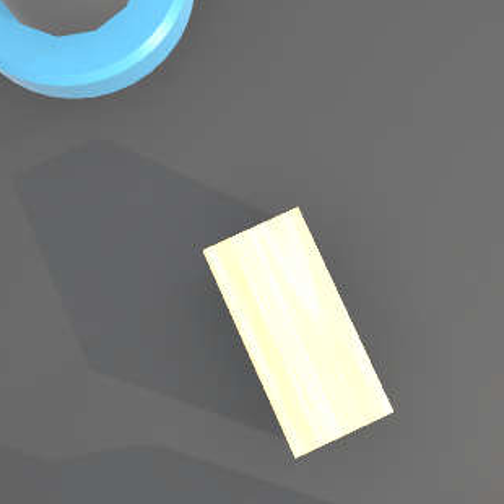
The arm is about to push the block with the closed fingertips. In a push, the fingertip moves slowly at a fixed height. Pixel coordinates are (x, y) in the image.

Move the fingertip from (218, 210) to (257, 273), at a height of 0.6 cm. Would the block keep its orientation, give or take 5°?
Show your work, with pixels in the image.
In the image, it goes mostly down.
The center of mass is at (296, 331).
The push's line passes through the center of mass.
Pushing down, through the center of mass, slides it with almost no turn.
Answer: Yes.
